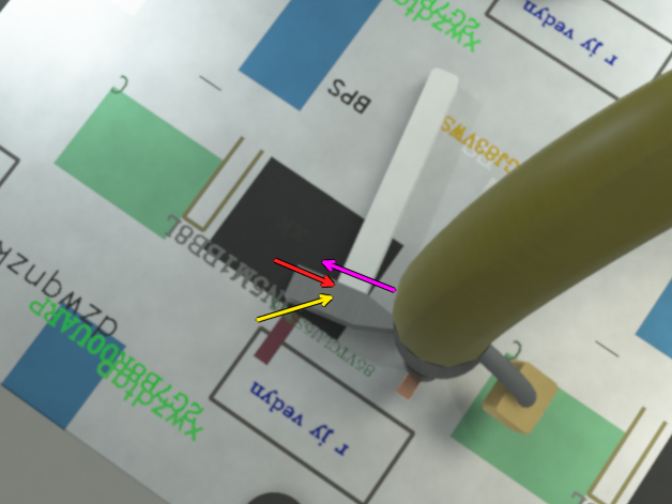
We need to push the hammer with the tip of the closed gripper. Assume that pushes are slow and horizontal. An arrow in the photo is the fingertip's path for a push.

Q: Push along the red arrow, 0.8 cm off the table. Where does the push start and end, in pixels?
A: From [275, 260] to [332, 284]

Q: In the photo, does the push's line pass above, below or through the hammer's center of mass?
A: Through it

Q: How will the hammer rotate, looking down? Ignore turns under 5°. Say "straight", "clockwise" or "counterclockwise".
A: straight
